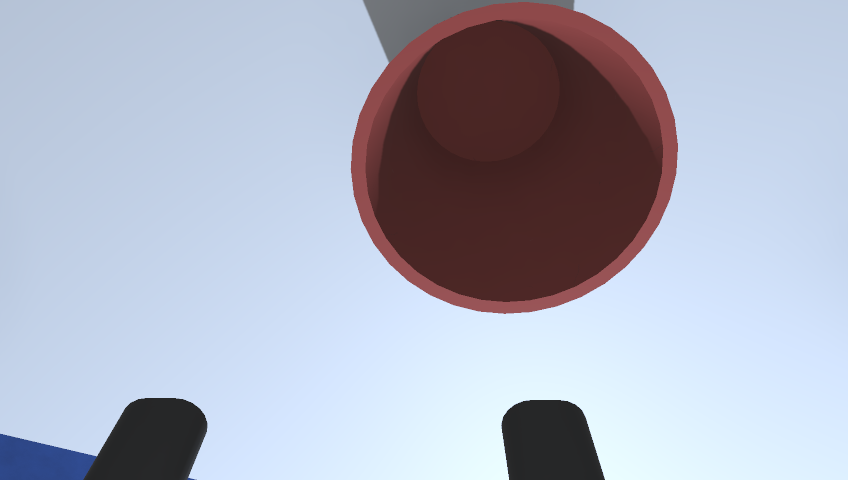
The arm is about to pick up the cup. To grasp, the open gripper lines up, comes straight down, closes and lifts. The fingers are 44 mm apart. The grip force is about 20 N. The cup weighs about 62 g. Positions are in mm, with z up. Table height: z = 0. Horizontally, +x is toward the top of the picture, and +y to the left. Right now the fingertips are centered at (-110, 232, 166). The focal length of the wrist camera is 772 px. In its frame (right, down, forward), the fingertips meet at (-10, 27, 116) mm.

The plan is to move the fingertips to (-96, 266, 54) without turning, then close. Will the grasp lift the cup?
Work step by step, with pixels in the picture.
Open fingertips: (183, 129) and (342, 130)
Their height above the table: 54 mm
Way in: a finger hits the cup at (353, 181).
Answer: No.
